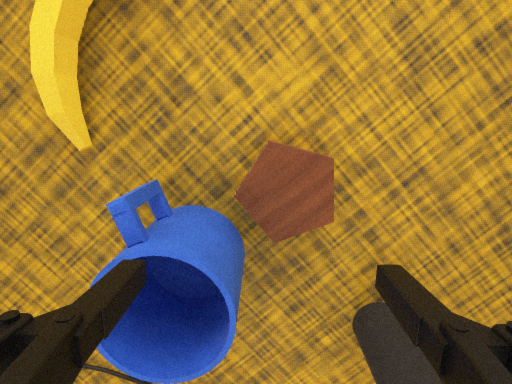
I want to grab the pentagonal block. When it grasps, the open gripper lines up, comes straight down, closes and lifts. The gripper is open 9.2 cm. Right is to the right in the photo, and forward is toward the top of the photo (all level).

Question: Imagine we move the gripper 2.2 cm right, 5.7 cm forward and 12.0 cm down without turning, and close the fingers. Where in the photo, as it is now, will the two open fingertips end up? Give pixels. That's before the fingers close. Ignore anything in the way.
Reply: (228, 123) and (353, 124)

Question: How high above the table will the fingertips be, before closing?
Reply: 0.6 cm

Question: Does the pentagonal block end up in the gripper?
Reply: No.
